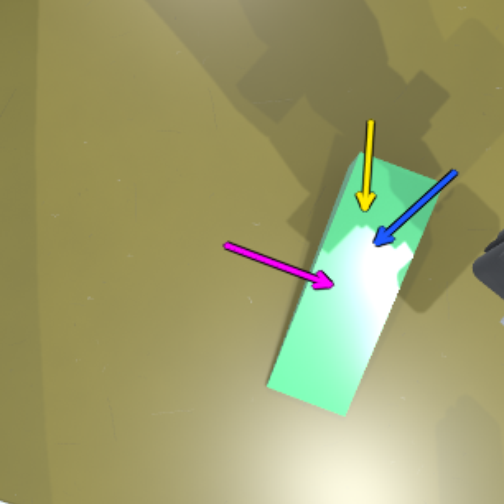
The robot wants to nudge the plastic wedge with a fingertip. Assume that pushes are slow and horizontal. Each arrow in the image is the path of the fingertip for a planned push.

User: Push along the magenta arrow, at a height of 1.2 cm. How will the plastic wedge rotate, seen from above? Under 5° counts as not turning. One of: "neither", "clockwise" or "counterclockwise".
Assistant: counterclockwise
